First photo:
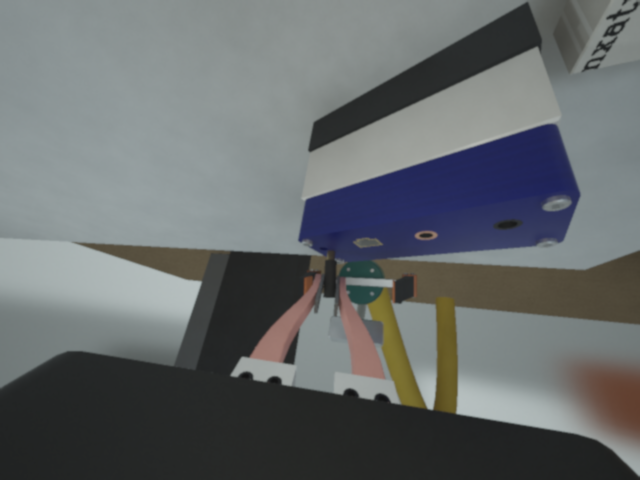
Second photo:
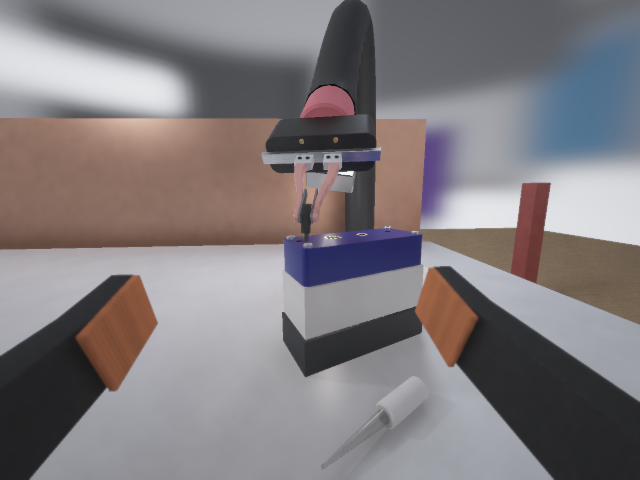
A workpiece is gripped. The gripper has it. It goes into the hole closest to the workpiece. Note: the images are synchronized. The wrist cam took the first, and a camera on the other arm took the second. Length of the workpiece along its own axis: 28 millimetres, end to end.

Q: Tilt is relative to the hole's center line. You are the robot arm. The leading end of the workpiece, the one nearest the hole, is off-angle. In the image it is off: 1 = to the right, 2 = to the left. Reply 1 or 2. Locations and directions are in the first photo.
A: 2
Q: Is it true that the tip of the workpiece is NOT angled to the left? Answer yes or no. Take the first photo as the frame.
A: no
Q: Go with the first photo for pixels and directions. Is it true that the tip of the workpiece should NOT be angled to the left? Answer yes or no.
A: yes
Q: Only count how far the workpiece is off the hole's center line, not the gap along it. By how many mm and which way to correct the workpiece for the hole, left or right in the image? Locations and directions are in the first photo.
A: 4.9 mm left
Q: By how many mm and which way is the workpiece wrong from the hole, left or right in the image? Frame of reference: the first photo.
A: 4.9 mm right
